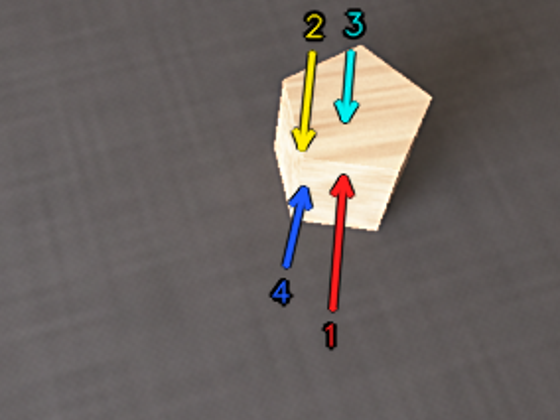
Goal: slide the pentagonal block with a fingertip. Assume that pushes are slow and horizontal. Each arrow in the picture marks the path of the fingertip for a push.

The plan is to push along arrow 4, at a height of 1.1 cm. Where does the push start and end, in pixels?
From (286, 265) to (304, 189)

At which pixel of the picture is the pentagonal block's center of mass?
(346, 143)

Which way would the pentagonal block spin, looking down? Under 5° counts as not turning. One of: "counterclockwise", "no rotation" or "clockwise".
clockwise
